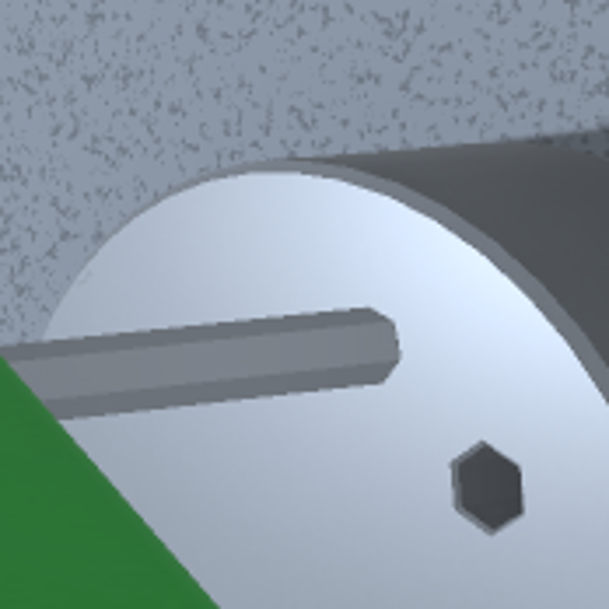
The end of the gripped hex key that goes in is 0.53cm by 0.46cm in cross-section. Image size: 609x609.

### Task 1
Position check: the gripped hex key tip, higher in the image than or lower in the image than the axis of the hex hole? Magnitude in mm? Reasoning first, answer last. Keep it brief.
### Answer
Tip at (380, 344), hex hole at (486, 488)
Gap along the axis ≈ 12.0 mm
Pushed straight in, it lands at (506, 328)
Its miss has a component of 155.7 px up in the image
Scale that way ≈ 14.29 px/mm
Offset = 155.7 / 14.29 = 10.9 mm
Answer: 10.9 mm higher
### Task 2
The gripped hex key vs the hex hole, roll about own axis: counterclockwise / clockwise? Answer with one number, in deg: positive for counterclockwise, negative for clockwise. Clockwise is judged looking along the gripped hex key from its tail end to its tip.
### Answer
8
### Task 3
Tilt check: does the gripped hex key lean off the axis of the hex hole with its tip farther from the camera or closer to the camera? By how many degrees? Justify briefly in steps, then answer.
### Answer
Tip at (380, 344)
20 mm back along its center line: (113, 374)
If it were straight, that would be at (151, 374)
The difference has a component of 41.8 px farther from the camera
At about 10.48 px/mm, that's 41.8 / 10.48 = 4.0 mm
Its tail end leans asin(4.0 / 20) = 12° that way, so its tip points closer to the camera
Answer: 12° closer
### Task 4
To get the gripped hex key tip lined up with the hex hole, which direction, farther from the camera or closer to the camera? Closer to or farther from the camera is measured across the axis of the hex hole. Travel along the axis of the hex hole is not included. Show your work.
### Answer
Tip at (380, 344), hex hole at (486, 488)
Gap along the axis ≈ 12.0 mm
Pushed straight in, it lands at (506, 328)
Its miss has a component of 52.0 px closer to the camera
Scale that way ≈ 11.64 px/mm
Offset = 52.0 / 11.64 = 4.5 mm
Answer: farther
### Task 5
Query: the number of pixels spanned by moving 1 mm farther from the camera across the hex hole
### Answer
11.4
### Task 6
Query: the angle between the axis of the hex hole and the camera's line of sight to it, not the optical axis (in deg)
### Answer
42
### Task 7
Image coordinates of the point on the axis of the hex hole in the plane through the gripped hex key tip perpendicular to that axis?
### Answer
(362, 509)
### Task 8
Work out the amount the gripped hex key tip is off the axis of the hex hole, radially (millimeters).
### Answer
11.8
